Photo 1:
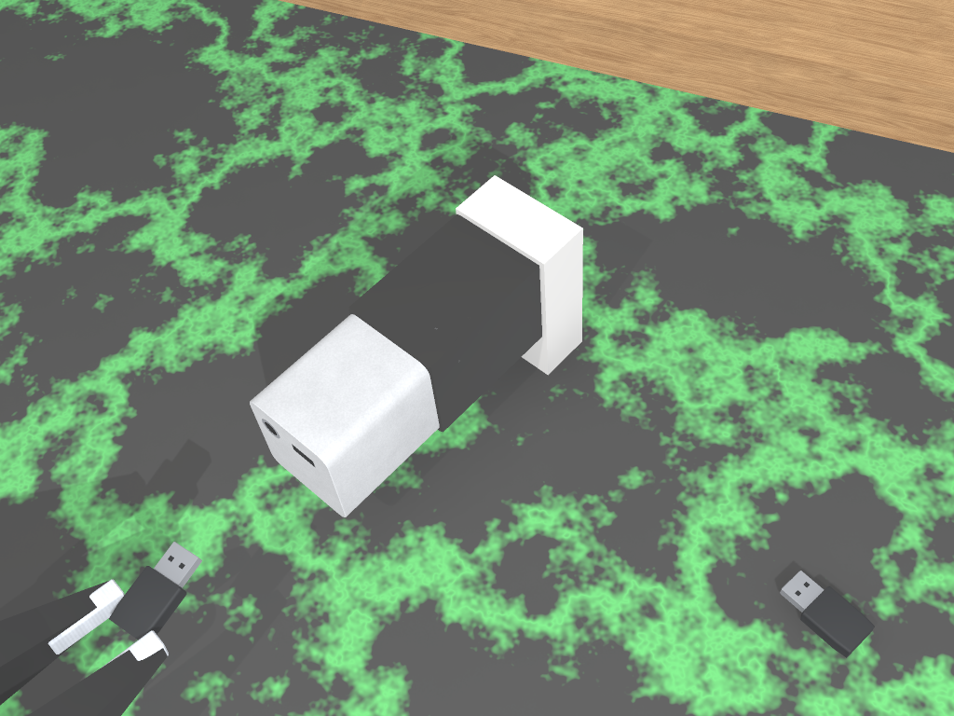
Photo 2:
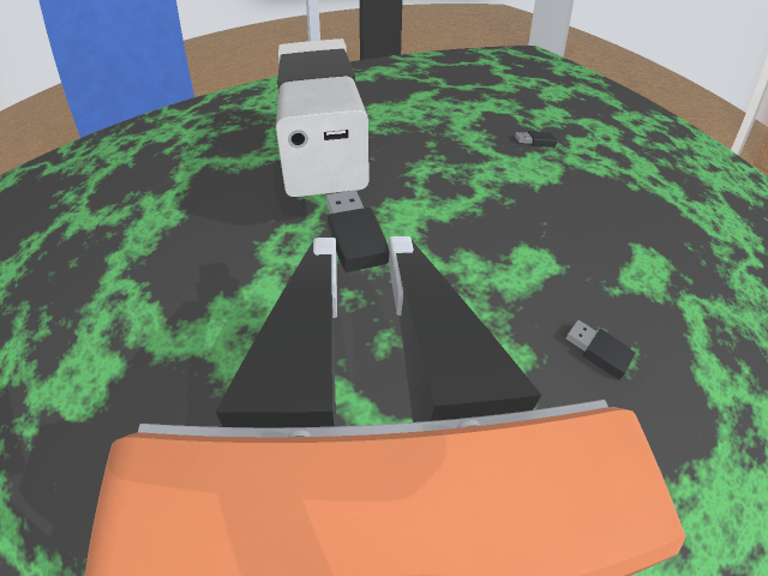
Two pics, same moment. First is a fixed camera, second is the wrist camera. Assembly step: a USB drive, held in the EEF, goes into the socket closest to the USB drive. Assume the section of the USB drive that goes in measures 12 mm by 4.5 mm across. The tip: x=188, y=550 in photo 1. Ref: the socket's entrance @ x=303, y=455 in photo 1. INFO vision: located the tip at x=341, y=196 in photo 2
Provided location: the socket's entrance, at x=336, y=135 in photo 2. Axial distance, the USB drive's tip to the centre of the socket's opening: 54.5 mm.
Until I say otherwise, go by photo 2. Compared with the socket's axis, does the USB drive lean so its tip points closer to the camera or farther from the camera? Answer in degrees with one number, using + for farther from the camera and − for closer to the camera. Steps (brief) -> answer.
If it were straight, the USB drive would be seen about 35° from end-on
It's seen about 44° from end-on
Its back end leans 44 - 35 = 9° farther from the camera, so its tip points closer to the camera
=> -9
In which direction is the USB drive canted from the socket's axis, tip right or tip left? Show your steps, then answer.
Tip at x=341, y=196
30 mm back along its center line: x=363, y=252
If it were straight, that would be at x=350, y=245
The difference has a component of 11.5 px right
At about 2.92 px/mm, that's 11.5 / 2.92 = 3.9 mm
Its back end leans asin(3.9 / 30) = 7° that way, so its tip points left
=> Left
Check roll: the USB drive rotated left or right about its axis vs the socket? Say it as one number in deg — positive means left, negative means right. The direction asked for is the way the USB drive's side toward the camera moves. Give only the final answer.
-3
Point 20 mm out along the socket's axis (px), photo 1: x=264, y=491
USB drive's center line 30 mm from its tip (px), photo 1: x=135, y=621
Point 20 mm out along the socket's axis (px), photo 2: x=340, y=153
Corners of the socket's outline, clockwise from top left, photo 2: x=323, y=132, x=348, y=129, x=348, y=138, x=324, y=140
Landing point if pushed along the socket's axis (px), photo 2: x=330, y=135
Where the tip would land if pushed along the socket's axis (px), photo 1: x=298, y=451
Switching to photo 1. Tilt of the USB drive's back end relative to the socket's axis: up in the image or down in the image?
Down
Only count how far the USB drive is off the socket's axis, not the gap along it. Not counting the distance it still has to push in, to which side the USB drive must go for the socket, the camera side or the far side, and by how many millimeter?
To the camera side, 1.5 mm.
